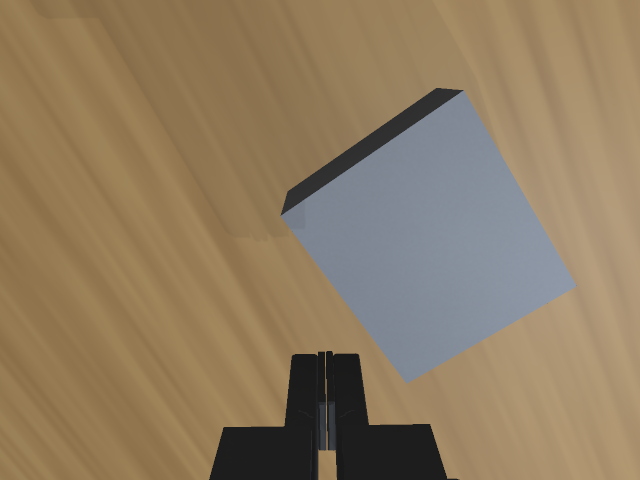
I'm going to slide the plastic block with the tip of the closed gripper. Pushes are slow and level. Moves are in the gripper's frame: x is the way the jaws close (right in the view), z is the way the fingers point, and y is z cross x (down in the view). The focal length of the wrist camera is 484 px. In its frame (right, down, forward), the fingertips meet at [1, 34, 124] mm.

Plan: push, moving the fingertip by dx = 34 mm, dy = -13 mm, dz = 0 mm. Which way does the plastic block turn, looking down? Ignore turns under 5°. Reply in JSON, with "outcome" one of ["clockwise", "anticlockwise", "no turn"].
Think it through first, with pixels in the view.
The push goes from [325, 372] to [460, 323].
In the view, it goes mostly right.
The center of mass is at [421, 235]. Projected to the push's height, it's at [427, 244].
The push's line passes below the center of mass.
Pushing right, below the center of mass, turns it counterclockwise.
Answer: {"outcome": "anticlockwise"}

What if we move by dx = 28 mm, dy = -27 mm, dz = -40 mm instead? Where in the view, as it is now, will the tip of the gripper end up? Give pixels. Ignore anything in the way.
[497, 368]

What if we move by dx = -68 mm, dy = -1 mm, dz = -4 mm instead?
[54, 382]

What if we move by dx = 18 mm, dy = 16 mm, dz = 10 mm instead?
[387, 399]

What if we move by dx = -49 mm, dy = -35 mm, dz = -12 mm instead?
[92, 268]
